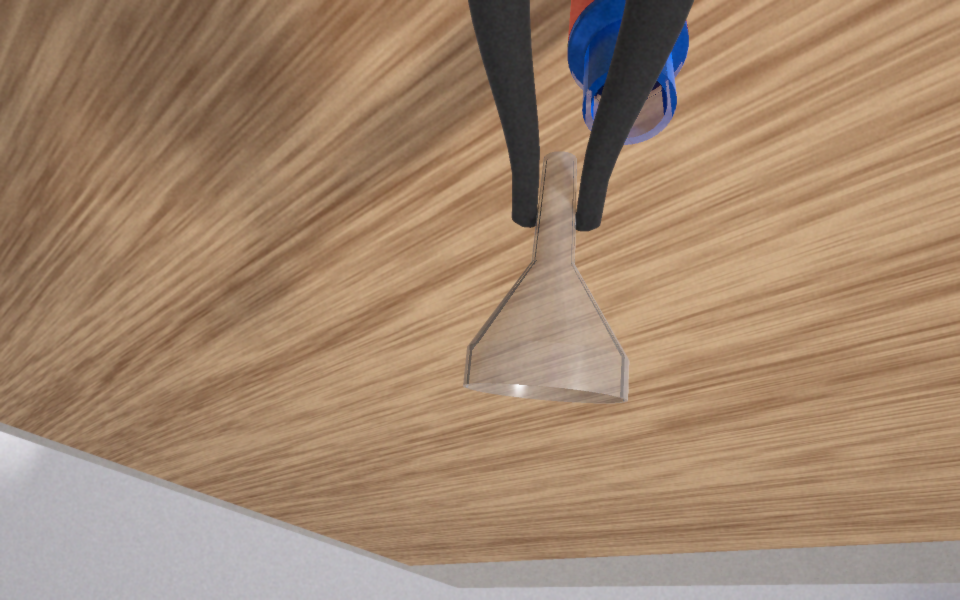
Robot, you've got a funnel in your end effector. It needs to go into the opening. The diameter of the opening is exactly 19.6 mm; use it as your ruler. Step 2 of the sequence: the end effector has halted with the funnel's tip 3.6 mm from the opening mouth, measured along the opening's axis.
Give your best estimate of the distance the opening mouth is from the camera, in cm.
16.2 cm
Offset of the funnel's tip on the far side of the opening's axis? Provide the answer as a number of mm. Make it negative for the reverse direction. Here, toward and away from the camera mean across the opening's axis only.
+14
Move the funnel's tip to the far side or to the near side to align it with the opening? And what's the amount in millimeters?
14 mm to the near side
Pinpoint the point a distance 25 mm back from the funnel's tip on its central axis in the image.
[554, 242]
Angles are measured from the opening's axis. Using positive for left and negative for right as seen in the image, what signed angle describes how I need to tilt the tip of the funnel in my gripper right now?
1.6°
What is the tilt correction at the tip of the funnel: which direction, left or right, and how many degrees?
Left, 1.6°
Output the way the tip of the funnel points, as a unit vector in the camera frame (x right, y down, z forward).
[0.10, -0.97, 0.24]
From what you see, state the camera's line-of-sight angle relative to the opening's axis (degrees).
34.7
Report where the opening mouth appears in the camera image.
[628, 107]
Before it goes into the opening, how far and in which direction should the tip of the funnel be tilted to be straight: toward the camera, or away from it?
22.6° away from the camera
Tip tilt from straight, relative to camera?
22.6° toward the camera.
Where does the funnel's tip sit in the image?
[560, 159]
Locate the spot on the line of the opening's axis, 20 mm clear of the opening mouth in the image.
[630, 156]
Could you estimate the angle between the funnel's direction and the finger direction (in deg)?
112.6
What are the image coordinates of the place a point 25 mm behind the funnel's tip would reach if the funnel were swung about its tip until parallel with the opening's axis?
[555, 222]
